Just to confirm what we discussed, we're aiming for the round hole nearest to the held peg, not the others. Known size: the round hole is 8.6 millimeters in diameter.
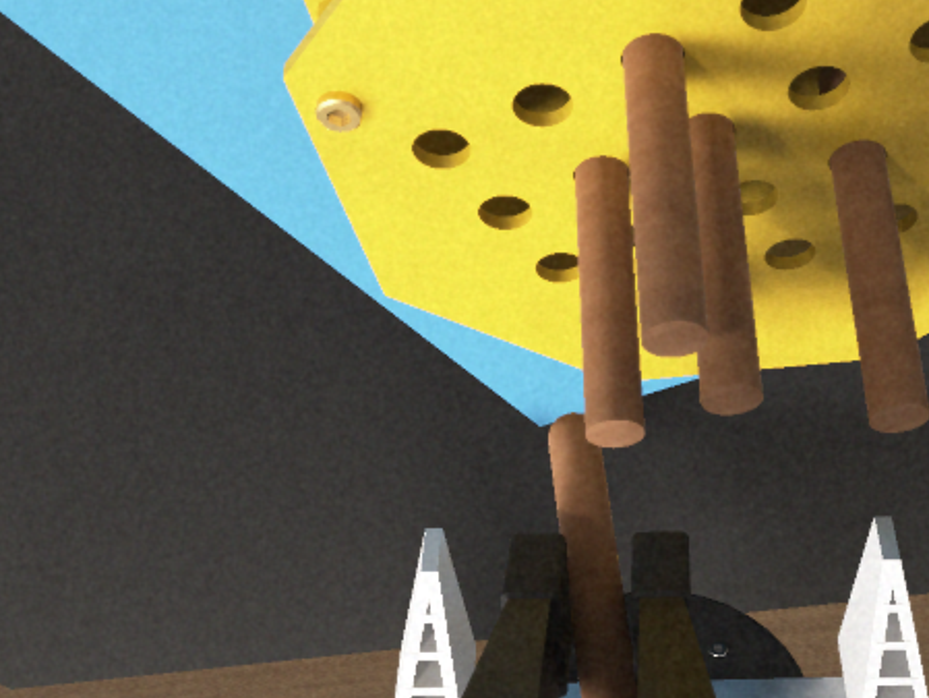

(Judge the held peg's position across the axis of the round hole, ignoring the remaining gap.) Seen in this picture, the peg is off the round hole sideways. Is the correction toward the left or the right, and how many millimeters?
Toward the left, 1 mm

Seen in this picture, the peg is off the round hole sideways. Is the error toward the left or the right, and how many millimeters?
Toward the right, 1 mm

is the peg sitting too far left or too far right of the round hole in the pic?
too far right

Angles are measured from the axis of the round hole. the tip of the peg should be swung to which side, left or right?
right

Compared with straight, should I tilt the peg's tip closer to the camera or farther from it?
Closer to the camera.

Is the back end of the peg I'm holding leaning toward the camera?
Yes.

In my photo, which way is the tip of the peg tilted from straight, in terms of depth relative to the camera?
Away from the camera
